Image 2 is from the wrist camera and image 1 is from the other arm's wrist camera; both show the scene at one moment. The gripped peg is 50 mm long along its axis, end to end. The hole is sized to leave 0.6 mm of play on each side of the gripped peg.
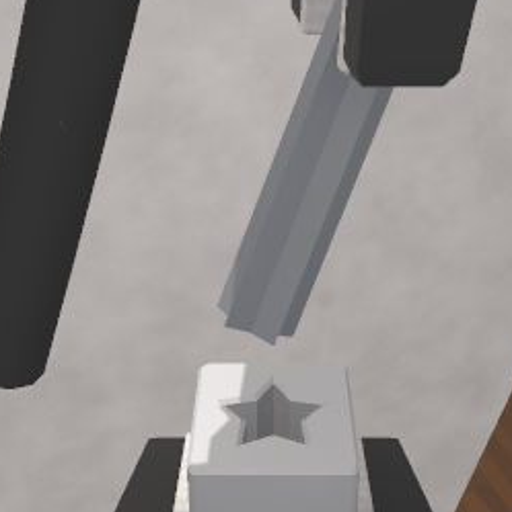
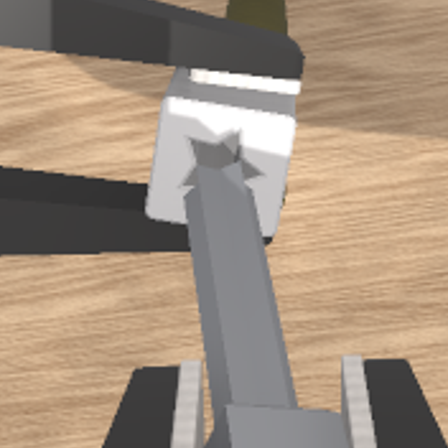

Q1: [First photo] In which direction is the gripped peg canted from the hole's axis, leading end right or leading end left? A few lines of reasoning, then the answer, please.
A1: Leading end at [253, 325]
20 mm back along its center line: [326, 141]
If it were straight, that would be at [251, 141]
The difference has a component of 76.6 px right
At about 10.71 px/mm, that's 76.6 / 10.71 = 7.2 mm
Its back end leans asin(7.2 / 20) = 21° that way, so its leading end points left
Answer: Left

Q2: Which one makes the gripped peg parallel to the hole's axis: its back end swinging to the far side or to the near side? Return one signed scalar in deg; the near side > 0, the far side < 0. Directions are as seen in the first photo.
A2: 14

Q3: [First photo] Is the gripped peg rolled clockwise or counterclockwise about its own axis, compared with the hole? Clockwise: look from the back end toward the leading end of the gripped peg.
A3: Clockwise
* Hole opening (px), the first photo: [273, 412]
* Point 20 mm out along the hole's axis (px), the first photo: [273, 247]
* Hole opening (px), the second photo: [219, 169]
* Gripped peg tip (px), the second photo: [218, 184]
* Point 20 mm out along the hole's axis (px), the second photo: [208, 230]
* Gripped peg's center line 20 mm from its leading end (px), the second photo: [241, 317]
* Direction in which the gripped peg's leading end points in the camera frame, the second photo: [-0.18, -0.58, 0.80]
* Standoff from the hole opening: 10.9 mm
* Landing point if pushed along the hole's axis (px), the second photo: [223, 154]
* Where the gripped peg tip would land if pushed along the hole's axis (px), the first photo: [254, 410]
